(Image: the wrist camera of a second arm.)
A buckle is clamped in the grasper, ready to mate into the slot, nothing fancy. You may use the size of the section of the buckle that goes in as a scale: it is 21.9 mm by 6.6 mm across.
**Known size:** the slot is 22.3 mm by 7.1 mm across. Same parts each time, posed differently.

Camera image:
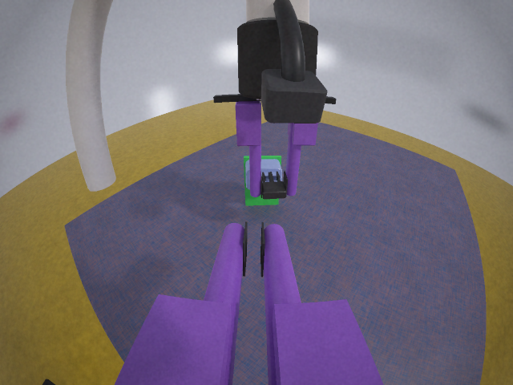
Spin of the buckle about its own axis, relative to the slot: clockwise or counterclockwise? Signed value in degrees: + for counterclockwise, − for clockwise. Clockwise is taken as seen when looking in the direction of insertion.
1

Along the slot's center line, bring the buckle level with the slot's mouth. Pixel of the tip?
(269, 170)

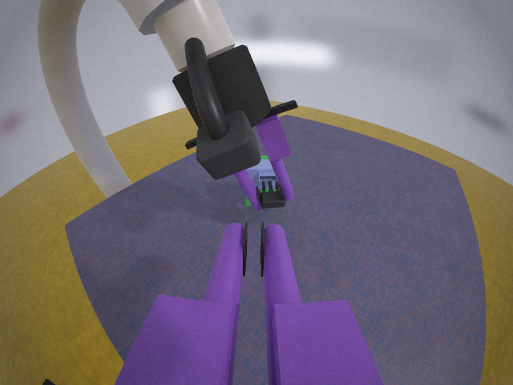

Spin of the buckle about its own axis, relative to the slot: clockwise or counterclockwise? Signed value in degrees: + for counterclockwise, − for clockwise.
1

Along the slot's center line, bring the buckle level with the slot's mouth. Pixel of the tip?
(269, 182)

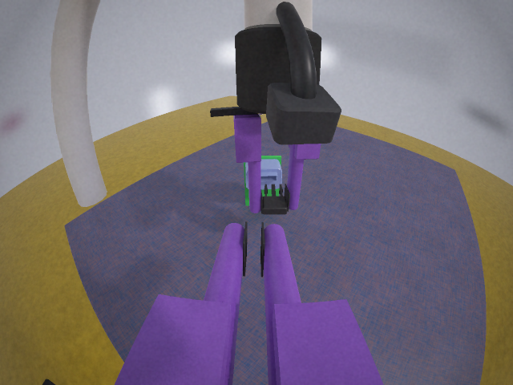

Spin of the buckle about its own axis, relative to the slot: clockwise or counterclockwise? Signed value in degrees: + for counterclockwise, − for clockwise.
1

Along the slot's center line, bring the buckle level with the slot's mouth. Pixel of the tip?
(270, 175)

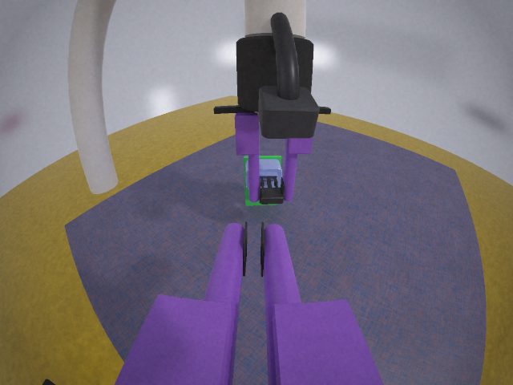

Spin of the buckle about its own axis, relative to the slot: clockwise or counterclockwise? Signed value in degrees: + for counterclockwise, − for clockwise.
0

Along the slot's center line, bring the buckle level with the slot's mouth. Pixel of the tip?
(268, 178)

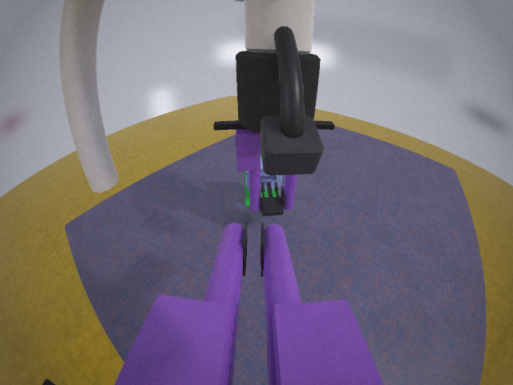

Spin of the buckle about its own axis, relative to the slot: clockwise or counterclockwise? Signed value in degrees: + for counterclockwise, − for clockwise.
0

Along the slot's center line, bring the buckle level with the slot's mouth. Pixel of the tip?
(268, 180)

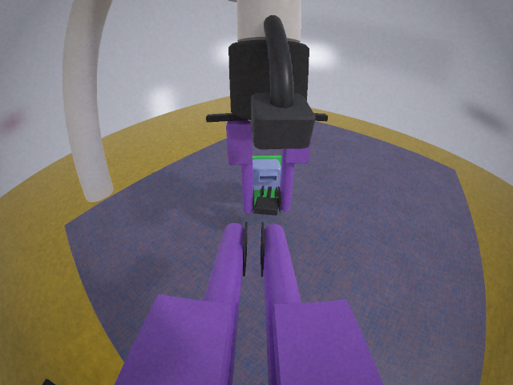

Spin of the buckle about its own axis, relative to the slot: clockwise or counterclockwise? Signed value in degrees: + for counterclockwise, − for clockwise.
0

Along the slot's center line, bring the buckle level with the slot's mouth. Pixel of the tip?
(268, 181)

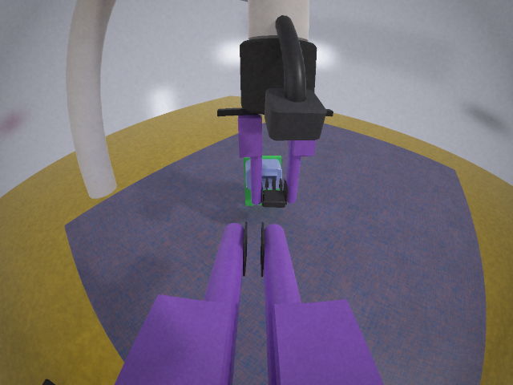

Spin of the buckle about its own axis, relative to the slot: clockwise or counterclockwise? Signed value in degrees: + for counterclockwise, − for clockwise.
0

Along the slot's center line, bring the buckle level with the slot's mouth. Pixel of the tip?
(273, 178)

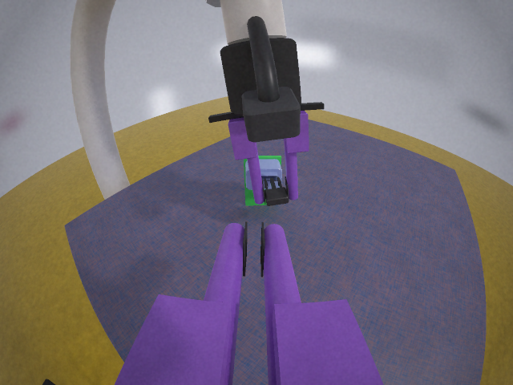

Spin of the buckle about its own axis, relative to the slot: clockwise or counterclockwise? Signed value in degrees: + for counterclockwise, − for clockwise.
6

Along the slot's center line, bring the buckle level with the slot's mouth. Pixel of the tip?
(271, 179)
